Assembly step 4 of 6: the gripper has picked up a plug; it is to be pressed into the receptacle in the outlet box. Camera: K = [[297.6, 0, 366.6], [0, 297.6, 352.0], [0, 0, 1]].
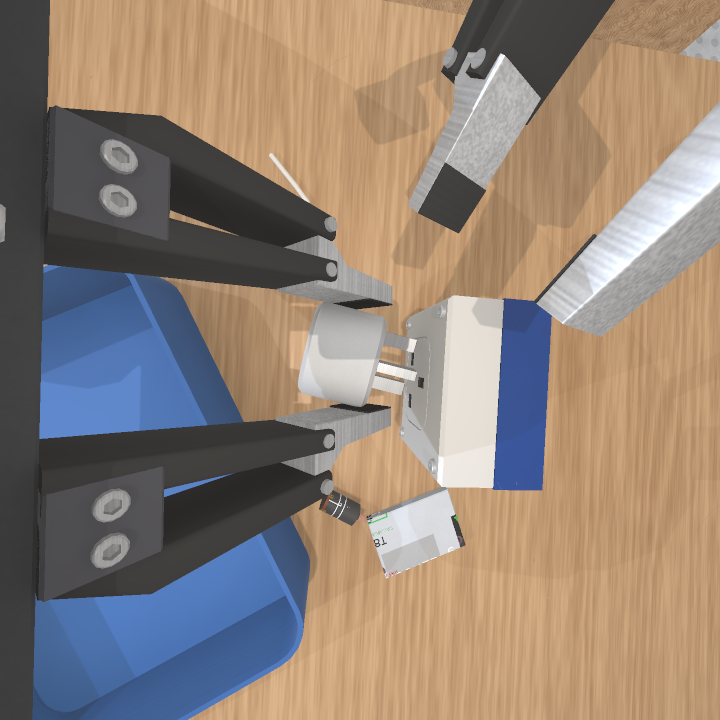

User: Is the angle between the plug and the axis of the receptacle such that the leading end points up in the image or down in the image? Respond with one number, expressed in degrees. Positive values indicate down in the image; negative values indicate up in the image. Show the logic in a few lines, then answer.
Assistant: Leading end at [412, 371]
30 mm back along its center line: [349, 355]
If it were straight, that would be at [347, 367]
The difference has a component of 12.4 px up in the image
At about 2.19 px/mm, that's 12.4 / 2.19 = 5.7 mm
Its back end leans asin(5.7 / 30) = 11° that way, so its leading end points down in the image
=> 11

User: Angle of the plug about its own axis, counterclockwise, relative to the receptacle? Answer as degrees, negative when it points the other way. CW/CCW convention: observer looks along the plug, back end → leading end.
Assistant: -10

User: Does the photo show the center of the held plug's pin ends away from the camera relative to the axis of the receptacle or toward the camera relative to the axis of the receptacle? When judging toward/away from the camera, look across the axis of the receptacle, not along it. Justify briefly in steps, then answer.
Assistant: Leading end at [412, 371], receptacle at [416, 381]
Gap along the axis ≈ 4.3 mm
Pushed straight in, it lands at [421, 372]
Its miss has a component of 4.7 px toward the camera
Scale that way ≈ 0.61 px/mm
Offset = 4.7 / 0.61 = 7.7 mm
=> toward

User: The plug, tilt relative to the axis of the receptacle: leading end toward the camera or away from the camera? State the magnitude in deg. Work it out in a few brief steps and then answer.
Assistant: If it were straight, the plug would be seen about 75° from end-on
It's seen about 78° from end-on
Its back end leans 78 - 75 = 3° away from the camera, so its leading end points toward the camera
=> 3° toward

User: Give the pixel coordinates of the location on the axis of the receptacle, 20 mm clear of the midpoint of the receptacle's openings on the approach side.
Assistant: [376, 379]

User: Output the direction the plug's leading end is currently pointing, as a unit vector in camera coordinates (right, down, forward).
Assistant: [0.97, 0.25, 0.05]
